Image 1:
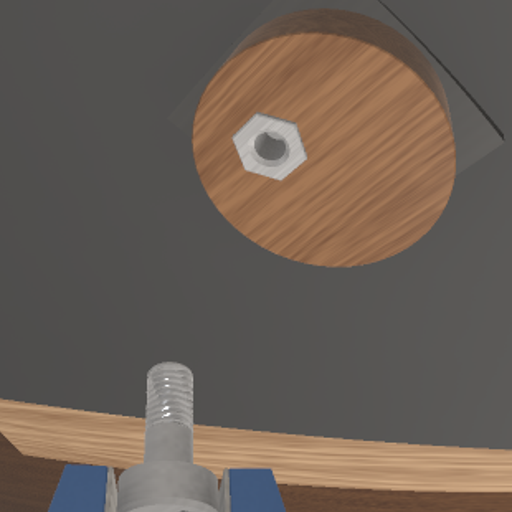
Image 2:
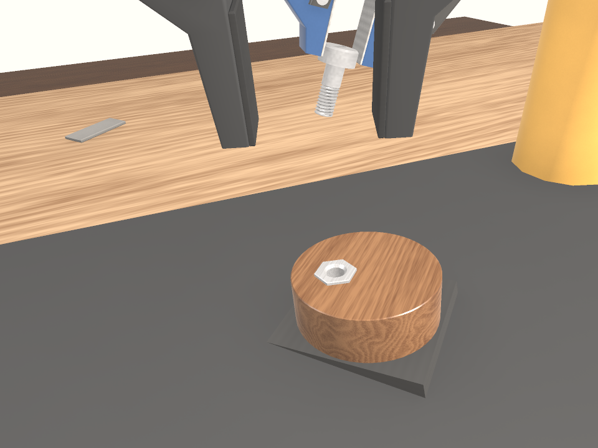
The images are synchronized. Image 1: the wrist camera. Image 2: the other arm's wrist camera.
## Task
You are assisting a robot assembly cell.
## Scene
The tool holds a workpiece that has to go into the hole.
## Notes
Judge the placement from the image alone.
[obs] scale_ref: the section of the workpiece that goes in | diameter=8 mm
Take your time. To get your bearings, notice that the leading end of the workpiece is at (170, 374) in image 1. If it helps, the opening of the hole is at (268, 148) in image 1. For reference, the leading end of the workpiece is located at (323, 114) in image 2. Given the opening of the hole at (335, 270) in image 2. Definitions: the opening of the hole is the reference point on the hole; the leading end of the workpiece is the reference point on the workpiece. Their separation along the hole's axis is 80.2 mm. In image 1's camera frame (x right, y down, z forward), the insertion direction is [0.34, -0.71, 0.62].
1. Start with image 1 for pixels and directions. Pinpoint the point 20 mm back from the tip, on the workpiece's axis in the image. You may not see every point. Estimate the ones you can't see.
(168, 479)
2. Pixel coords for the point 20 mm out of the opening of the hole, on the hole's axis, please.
(252, 185)
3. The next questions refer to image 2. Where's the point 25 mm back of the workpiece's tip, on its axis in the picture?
(338, 52)
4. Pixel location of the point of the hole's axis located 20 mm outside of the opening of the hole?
(332, 236)
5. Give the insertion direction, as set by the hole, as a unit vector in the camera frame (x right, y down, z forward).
[0.10, 0.86, 0.49]
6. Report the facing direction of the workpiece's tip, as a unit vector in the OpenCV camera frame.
[-0.22, 0.87, 0.44]
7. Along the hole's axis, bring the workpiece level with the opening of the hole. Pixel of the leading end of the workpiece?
(336, 271)
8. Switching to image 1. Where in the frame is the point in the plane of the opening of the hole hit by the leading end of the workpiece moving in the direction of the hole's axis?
(269, 151)
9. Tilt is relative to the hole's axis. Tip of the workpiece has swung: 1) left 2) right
1
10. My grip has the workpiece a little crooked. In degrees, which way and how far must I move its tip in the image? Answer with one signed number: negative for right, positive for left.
-18.4°
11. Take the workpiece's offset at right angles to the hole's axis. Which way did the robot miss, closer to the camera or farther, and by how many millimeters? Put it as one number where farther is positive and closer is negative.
+0.9 mm
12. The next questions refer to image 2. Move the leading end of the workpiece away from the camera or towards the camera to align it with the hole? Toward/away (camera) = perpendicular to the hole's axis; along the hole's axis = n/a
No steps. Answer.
Away
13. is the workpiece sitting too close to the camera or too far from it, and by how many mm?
too close to the camera, 0.9 mm
